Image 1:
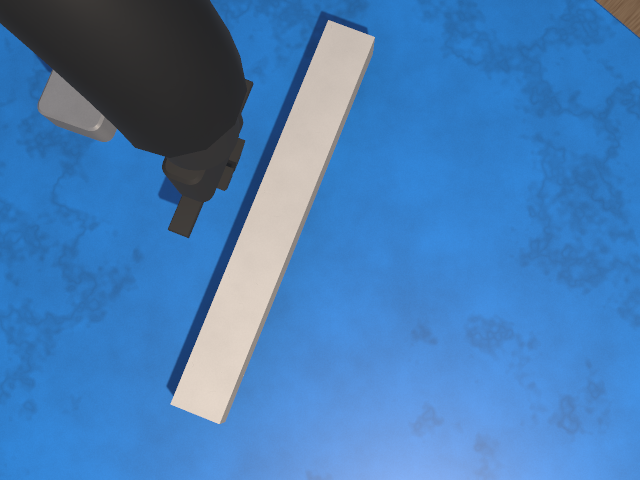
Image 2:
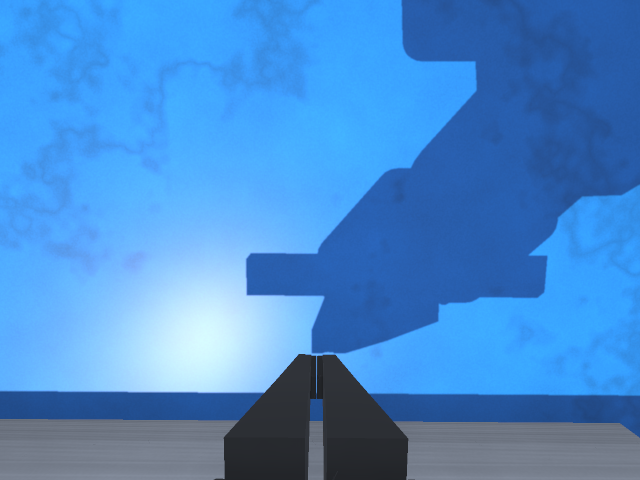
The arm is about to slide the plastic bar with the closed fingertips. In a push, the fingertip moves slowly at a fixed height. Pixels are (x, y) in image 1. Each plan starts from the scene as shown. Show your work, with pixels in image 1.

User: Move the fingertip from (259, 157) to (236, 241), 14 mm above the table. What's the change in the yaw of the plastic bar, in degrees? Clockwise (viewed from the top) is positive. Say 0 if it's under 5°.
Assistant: Center of mass: (277, 219)
Looking along the push, its line passes 23 mm right of the center of mass.
The fingertip meets that side 83° from head-on, so it slides along it, and the force ends up near the center of mass.
Answer: 0

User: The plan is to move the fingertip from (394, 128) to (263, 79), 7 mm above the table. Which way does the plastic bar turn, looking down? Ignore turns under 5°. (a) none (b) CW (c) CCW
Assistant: Center of mass: (277, 219)
Looking along the push, its line passes 91 mm right of the center of mass.
Pushing on the right turns it counterclockwise.
Answer: c

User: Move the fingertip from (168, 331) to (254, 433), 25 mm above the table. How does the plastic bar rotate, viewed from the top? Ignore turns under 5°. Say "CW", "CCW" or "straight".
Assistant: Center of mass: (277, 219)
Looking along the push, its line passes 104 mm right of the center of mass.
Pushing on the right turns it counterclockwise.
Answer: CCW

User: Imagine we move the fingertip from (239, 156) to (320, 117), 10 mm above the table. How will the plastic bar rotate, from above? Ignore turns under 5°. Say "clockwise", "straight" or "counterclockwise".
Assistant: Center of mass: (277, 219)
Looking along the push, its line passes 53 mm left of the center of mass.
Pushing on the left turns it clockwise.
Answer: clockwise

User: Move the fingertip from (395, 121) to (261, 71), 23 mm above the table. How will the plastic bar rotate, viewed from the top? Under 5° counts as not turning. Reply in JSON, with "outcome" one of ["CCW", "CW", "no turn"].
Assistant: Center of mass: (277, 219)
Looking along the push, its line passes 91 mm right of the center of mass.
Pushing on the right turns it counterclockwise.
Answer: {"outcome": "CCW"}
